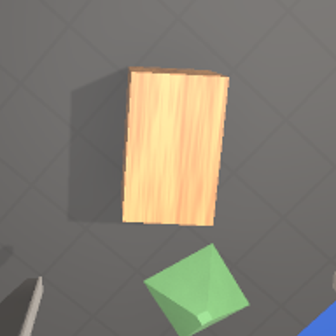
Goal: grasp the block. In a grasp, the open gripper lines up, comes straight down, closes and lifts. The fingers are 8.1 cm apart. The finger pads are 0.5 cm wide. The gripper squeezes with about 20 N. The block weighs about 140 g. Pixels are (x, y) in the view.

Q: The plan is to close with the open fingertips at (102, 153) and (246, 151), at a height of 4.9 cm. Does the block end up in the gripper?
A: Yes.
